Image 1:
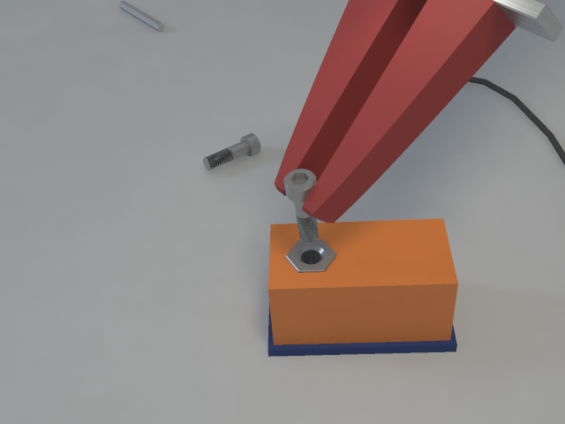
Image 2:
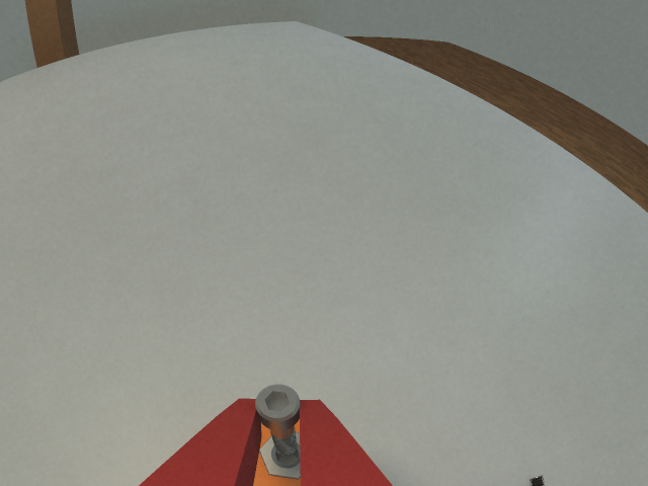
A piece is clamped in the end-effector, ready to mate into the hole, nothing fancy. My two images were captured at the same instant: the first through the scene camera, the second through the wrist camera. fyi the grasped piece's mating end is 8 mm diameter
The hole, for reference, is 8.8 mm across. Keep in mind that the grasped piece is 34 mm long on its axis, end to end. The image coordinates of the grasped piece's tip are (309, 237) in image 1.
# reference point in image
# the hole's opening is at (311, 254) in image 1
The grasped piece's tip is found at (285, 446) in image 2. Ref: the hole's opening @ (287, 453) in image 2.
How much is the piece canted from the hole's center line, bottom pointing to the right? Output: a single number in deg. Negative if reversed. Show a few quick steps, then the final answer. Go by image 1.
Bottom at (309, 237)
30 mm back along its center line: (300, 185)
If it were straight, that would be at (307, 179)
The difference has a component of 6.4 px to the left
At about 2.6 px/mm, that's 6.4 / 2.6 = 2.5 mm
Its upper end leans asin(2.5 / 30) = 5° that way, so its bottom points to the right
Answer: 5

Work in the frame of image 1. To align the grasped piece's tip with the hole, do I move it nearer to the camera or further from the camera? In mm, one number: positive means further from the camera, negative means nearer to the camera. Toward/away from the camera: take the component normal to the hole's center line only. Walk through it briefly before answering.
Image 1: bottom at (309, 237), hole at (311, 254)
Image 2: bottom at (285, 446), hole at (287, 453)
Let g be the gap along the axis, d the offset away from image 1's camera, and s the offset to the right in image 1
s ≈ -0.3 mm
In image 1 it looks 7.3 mm out along the axis: 0.72 g + 0.7 d = 7.3
In image 2 it looks 2.8 mm out along the axis: 0.23 g - 0.69 d - 0.68 s = 2.8
Solving: g = 10.4 mm, d = -0.3 mm
Answer: 0.3

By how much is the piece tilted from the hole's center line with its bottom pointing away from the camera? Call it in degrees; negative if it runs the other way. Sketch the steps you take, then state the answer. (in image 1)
Bottom at (309, 237)
30 mm back along its center line: (300, 185)
If it were straight, that would be at (307, 179)
The difference has a component of 5.1 px nearer to the camera
At about 1.62 px/mm, that's 5.1 / 1.62 = 3.1 mm
Its upper end leans asin(3.1 / 30) = 6° that way, so its bottom points further from the camera
Answer: 6
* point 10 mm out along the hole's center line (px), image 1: (310, 237)
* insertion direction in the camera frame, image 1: [0.06, 0.76, 0.65]
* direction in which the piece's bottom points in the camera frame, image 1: [0.14, 0.68, 0.72]
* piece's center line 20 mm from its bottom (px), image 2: (281, 422)
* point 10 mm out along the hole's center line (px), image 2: (286, 447)
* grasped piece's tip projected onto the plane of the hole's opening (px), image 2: (286, 452)
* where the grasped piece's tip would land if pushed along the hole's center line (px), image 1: (310, 255)

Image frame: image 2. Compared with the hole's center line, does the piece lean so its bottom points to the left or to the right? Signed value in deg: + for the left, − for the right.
-2

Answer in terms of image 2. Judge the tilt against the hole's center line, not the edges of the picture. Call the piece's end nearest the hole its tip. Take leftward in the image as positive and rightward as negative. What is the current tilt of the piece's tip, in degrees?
-2°
